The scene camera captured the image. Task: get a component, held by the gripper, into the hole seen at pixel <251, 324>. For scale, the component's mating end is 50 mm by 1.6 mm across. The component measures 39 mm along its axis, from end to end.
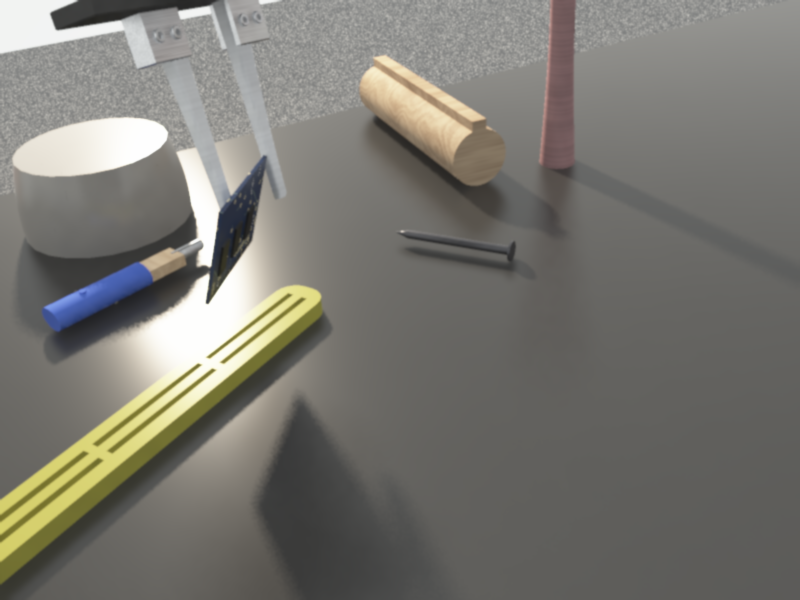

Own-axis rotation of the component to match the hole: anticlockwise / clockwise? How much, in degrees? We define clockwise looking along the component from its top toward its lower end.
22° clockwise

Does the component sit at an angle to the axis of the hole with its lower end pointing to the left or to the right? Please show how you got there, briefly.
Lower end at [229, 270]
30 mm back along its center line: [241, 203]
If it were straight, that would be at [216, 199]
The difference has a component of 23.7 px to the right
At about 2.79 px/mm, that's 23.7 / 2.79 = 8.5 mm
Its top leans asin(8.5 / 30) = 16° that way, so its lower end points to the left
Final answer: Left

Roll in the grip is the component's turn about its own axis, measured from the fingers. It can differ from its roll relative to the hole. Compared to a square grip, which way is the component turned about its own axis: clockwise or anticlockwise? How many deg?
22° anticlockwise

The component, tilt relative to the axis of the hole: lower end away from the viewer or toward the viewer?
Away

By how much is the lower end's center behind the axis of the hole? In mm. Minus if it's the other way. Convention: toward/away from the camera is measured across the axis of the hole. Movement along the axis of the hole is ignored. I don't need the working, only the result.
1.4

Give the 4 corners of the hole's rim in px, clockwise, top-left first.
[204, 357], [288, 292], [293, 294], [209, 359]

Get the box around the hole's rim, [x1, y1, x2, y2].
[204, 292, 293, 359]

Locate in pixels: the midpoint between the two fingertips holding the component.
[256, 208]

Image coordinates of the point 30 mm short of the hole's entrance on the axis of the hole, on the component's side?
[239, 258]

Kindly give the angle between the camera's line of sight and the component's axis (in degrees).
56

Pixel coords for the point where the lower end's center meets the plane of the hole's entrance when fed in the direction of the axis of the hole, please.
[240, 324]
